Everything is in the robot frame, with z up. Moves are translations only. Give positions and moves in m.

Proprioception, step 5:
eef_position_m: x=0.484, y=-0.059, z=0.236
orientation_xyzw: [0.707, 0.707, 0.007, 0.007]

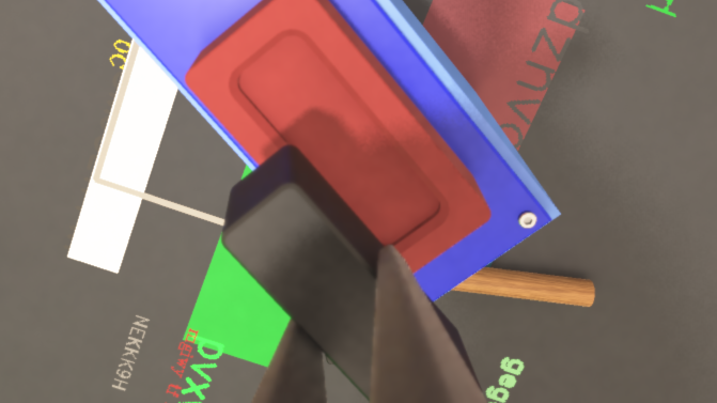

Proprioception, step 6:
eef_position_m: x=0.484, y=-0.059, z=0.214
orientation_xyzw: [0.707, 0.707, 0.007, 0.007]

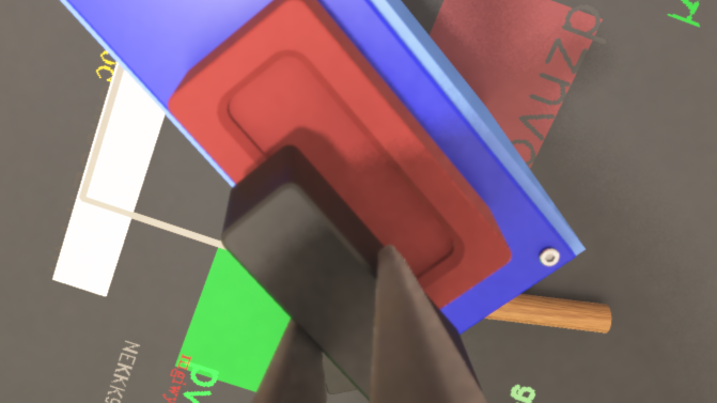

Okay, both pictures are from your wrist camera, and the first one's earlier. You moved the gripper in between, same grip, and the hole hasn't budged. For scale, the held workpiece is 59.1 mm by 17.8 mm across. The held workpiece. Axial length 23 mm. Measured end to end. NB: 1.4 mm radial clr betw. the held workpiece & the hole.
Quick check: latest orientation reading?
[0.707, 0.707, 0.007, 0.007]
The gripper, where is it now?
x=0.484, y=-0.059, z=0.214
